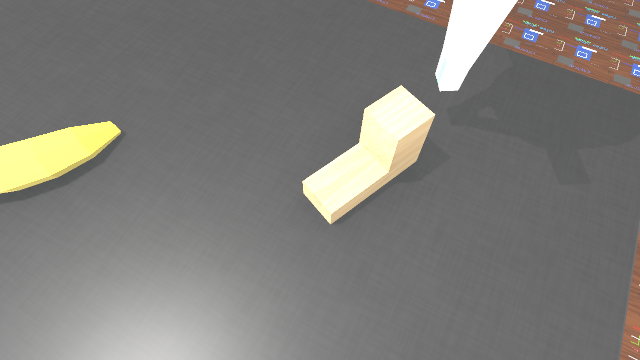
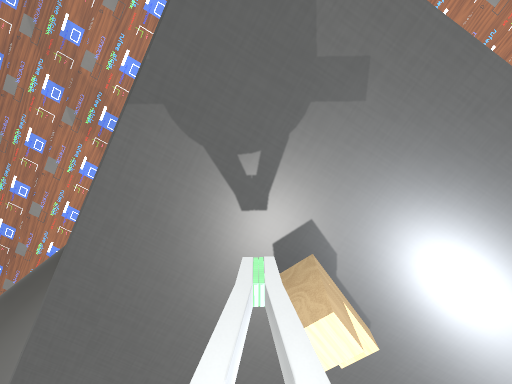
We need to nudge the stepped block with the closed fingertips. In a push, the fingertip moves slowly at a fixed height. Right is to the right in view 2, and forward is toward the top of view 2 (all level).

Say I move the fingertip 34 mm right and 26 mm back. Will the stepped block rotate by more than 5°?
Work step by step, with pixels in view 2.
The push goes from (258, 267) to (327, 313).
In view 2, it goes mostly right.
The center of mass is at (323, 315). Projected to the push's height, it's at (331, 342).
The push's line passes above the center of mass.
Pushing right, above the center of mass, turns it clockwise.
Answer: Yes

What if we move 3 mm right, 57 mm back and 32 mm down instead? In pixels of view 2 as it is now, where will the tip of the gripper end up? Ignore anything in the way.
(263, 315)

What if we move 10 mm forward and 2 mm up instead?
(258, 250)
